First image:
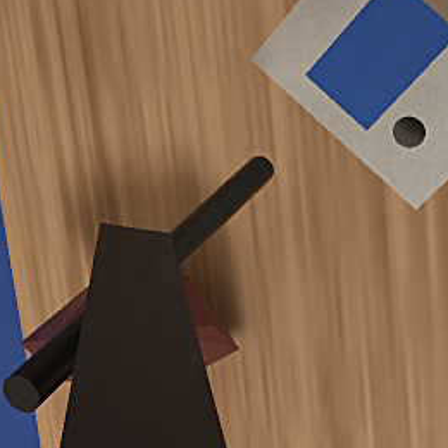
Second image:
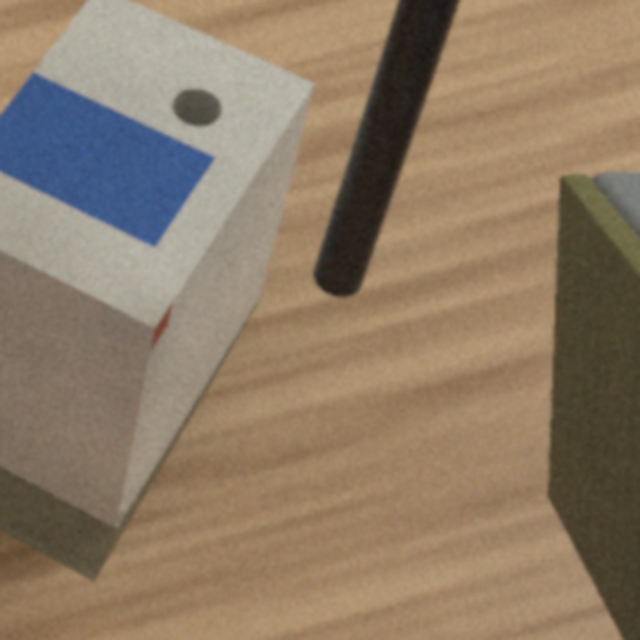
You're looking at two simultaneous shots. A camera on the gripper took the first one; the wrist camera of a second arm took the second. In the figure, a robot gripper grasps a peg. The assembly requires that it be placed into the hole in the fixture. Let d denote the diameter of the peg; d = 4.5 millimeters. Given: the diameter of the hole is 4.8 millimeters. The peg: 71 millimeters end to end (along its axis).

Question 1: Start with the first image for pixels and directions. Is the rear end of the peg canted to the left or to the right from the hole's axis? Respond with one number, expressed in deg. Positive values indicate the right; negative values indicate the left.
-0.2
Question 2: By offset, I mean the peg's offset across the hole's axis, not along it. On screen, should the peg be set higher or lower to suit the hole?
higher
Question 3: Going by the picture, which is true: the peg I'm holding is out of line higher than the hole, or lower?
lower
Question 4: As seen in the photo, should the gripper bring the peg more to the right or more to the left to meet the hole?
It should bring it more to the right.
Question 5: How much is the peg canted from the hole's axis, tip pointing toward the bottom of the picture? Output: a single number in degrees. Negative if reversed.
-1.2
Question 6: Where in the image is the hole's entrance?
(409, 132)
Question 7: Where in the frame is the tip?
(260, 169)
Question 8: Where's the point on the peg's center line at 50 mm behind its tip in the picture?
(113, 307)
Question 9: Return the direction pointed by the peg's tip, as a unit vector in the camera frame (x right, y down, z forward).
[0.47, -0.39, 0.79]
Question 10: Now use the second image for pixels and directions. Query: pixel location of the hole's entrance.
(197, 107)
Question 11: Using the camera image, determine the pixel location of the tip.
(338, 276)
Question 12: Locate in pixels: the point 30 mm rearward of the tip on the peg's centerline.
(409, 58)
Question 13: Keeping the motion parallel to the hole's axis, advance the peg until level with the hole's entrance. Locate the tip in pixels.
(334, 289)
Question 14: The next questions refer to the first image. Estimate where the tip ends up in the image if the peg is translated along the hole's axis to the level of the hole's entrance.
(264, 165)
